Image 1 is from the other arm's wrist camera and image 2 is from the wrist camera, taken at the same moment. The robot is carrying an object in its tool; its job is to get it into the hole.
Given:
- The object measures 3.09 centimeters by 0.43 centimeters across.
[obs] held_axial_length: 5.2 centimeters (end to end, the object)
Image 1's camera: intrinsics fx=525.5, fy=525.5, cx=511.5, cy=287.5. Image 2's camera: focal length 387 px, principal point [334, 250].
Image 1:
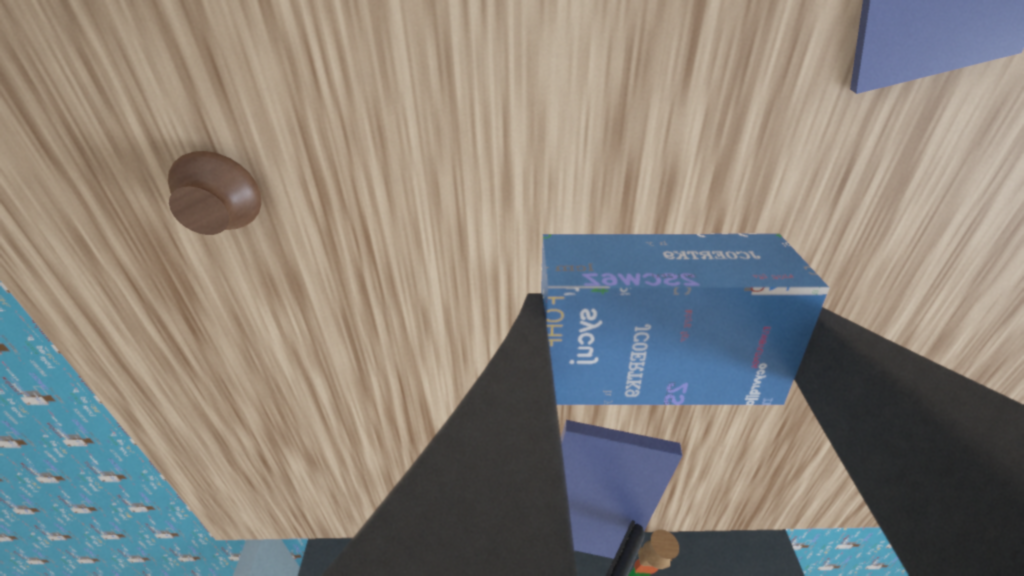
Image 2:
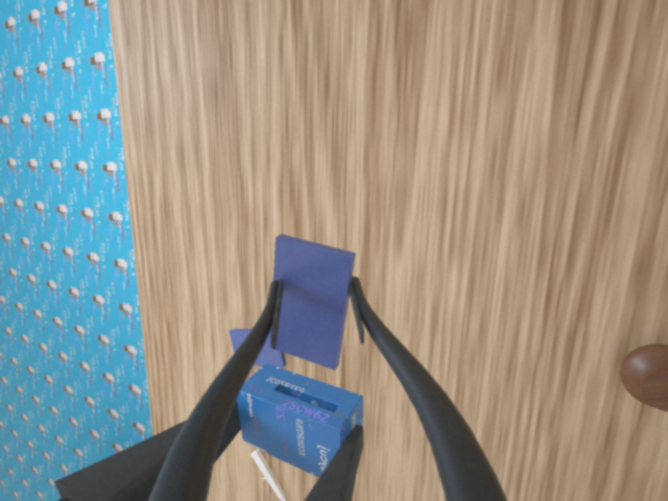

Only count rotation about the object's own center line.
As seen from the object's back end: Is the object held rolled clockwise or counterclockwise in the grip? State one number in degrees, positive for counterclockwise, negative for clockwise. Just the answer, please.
-25
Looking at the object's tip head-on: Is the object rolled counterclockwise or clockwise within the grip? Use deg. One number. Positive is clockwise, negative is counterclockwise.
-25
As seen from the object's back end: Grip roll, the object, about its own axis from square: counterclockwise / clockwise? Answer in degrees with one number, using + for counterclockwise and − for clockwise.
-25
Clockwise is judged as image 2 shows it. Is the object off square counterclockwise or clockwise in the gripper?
Clockwise
